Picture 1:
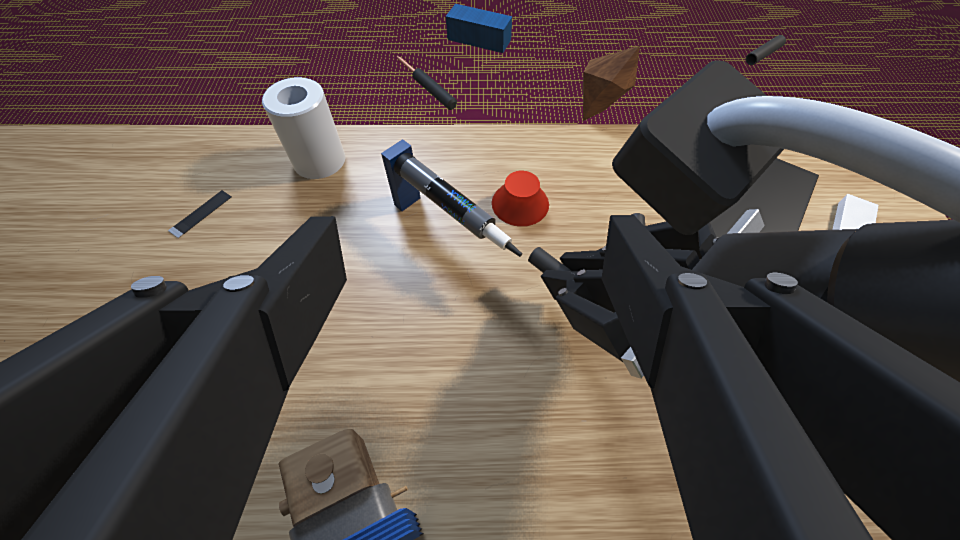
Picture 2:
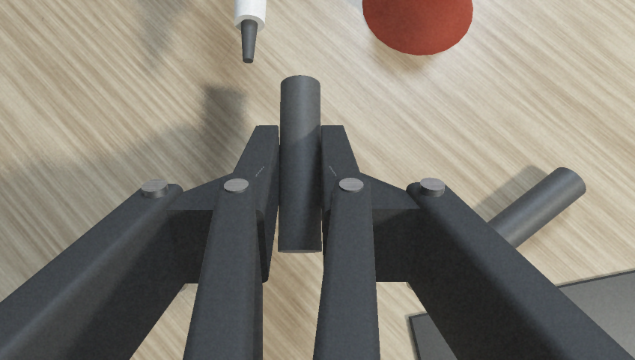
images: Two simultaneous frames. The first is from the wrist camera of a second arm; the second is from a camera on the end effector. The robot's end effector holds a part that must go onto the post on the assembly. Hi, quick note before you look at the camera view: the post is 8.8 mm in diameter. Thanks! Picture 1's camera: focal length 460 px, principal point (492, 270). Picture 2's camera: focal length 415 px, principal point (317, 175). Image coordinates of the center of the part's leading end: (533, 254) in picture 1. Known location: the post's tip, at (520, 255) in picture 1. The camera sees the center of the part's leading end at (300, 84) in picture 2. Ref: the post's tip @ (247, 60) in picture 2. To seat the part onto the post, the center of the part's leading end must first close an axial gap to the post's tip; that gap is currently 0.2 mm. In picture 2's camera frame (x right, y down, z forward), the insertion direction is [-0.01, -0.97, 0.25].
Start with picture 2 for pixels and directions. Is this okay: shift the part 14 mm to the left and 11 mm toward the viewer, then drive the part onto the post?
Yes. It's already straight, so go ahead.
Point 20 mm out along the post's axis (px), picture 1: (547, 276)
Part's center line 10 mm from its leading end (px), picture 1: (546, 263)
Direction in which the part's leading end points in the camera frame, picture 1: [-0.72, -0.59, 0.35]
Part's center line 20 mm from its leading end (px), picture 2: (300, 151)
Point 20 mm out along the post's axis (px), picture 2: (245, 135)
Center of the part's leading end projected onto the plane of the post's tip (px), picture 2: (300, 83)
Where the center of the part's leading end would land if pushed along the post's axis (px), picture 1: (533, 253)
